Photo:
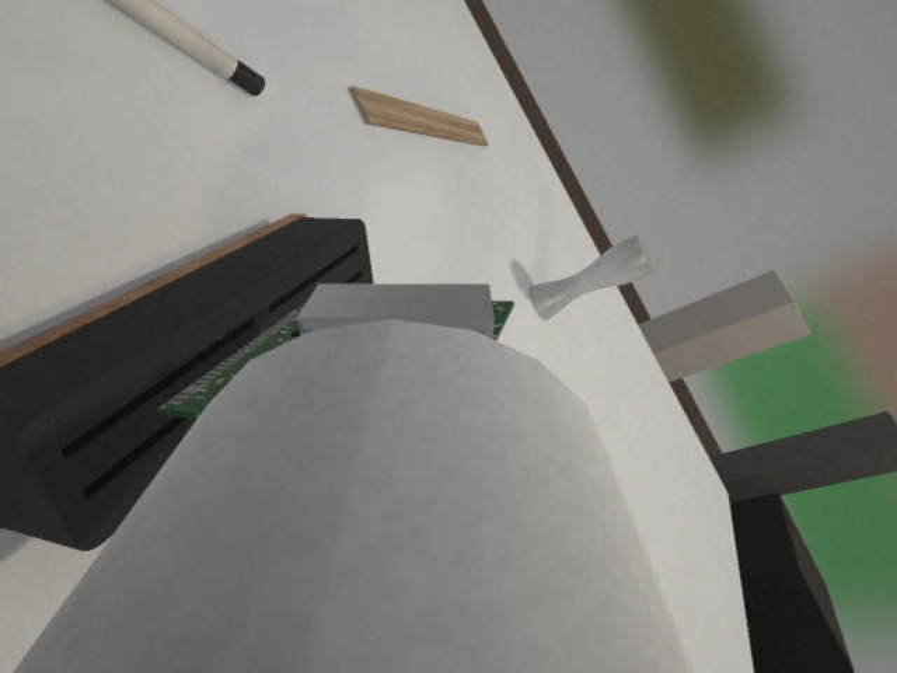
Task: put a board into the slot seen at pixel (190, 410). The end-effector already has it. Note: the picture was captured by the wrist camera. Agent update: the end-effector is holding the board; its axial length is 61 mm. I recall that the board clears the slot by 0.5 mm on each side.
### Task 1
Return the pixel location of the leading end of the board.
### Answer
[250, 344]

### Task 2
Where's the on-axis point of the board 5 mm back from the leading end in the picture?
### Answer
[266, 345]

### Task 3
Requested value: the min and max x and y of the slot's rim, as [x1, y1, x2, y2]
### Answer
[81, 348, 263, 500]

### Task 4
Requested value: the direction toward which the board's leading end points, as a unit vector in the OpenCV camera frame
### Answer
[-0.95, -0.03, 0.31]

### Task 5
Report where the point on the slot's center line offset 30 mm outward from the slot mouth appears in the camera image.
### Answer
[291, 427]

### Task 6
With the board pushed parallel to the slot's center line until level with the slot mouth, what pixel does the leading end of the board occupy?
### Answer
[204, 339]

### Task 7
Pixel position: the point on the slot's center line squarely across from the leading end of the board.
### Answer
[236, 418]

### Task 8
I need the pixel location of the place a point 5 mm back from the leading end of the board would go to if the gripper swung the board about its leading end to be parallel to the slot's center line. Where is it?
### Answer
[266, 346]

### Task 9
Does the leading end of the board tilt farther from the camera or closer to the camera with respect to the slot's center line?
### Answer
farther

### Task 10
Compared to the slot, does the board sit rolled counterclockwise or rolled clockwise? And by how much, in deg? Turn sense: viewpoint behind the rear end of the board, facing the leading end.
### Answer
clockwise, 1°

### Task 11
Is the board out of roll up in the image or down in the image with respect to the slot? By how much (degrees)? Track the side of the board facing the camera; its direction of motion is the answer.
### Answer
up, 1°

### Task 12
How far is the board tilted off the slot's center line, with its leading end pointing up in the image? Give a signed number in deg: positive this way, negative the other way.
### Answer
-3

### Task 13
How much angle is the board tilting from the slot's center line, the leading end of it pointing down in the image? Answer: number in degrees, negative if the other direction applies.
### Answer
3
